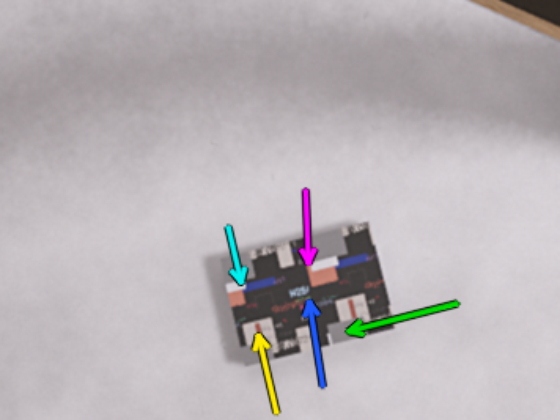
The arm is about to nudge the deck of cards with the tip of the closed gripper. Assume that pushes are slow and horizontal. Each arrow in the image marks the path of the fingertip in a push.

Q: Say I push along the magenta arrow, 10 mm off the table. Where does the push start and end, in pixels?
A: From (305, 190) to (308, 262)

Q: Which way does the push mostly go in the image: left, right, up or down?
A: down

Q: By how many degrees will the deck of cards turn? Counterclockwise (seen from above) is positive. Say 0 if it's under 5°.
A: 0
